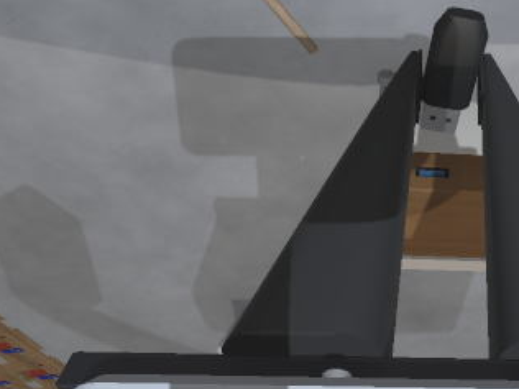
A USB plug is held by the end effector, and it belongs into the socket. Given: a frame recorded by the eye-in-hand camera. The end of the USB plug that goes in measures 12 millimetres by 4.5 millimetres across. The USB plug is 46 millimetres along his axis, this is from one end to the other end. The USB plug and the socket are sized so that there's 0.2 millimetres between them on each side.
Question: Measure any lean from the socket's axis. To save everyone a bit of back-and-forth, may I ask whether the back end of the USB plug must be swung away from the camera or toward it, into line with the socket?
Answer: Toward
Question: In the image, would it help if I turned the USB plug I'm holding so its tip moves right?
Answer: Yes
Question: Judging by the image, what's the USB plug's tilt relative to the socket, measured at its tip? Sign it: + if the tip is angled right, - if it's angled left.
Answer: -6°
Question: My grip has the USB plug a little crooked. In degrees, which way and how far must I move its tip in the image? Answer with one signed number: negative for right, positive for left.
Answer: -6°
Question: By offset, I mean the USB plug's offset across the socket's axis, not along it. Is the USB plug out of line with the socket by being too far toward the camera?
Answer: Yes
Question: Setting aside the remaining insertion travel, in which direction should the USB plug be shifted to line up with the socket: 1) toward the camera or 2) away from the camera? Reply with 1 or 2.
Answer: 2
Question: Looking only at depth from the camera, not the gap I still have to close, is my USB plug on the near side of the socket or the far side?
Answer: It's on the near side.
